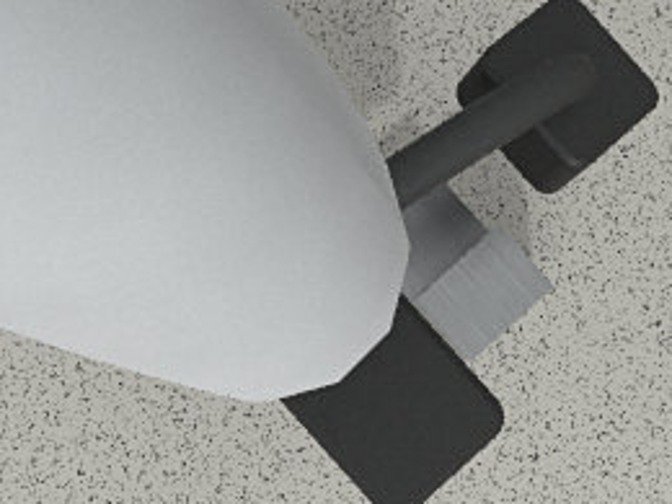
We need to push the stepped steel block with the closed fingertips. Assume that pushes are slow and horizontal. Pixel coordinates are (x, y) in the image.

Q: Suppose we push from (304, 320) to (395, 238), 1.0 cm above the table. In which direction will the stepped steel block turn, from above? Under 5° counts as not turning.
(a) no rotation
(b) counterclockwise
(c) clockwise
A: c
